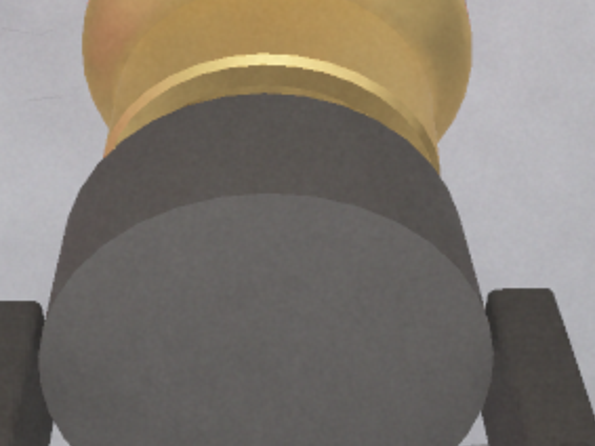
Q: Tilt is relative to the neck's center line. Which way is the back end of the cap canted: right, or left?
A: It's canted right.

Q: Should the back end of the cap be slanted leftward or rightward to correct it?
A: It should be slanted leftward.

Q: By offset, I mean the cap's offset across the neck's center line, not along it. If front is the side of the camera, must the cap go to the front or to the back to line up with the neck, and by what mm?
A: To the back, 0.7 mm.

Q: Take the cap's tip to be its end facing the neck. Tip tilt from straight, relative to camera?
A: 10.4° away from the camera.

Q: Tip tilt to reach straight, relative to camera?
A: 10.4° toward the camera.
